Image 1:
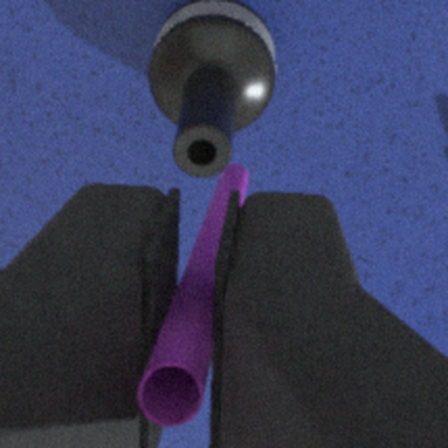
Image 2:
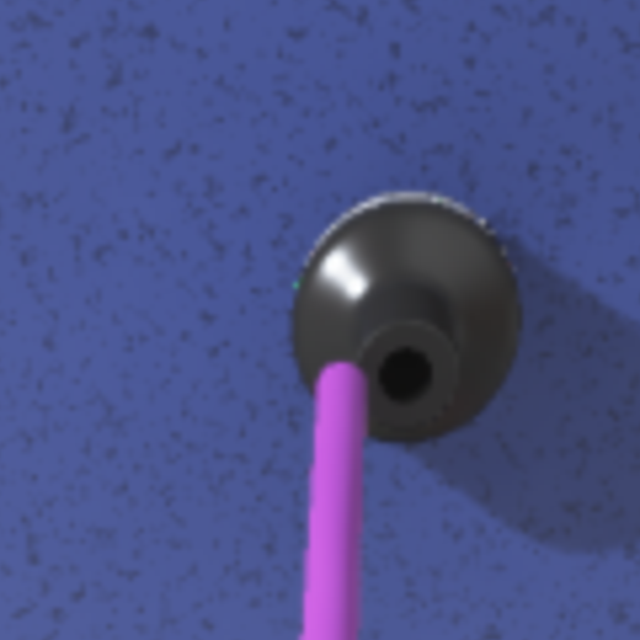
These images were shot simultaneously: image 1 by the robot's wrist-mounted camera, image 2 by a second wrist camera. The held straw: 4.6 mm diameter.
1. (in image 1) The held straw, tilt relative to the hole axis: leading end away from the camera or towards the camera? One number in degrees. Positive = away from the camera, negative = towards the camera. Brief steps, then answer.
If it were straight, the held straw would be seen about 27° from end-on
It's seen about 9° from end-on
Its tail end leans 27 - 9 = 18° towards the camera, so its leading end points away from the camera
=> +18
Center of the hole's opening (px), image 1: (202, 152)
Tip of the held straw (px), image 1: (235, 176)
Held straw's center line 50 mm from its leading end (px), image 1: (218, 232)
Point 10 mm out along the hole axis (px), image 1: (198, 177)
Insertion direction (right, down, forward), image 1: [-0.06, -0.35, 0.93]
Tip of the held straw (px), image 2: (341, 385)
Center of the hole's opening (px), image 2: (405, 376)
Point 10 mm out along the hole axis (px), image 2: (406, 392)
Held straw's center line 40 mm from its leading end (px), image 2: (331, 615)
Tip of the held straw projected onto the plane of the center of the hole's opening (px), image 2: (344, 371)
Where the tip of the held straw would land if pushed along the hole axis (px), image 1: (236, 154)
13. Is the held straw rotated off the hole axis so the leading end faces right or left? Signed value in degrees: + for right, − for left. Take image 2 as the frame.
-1
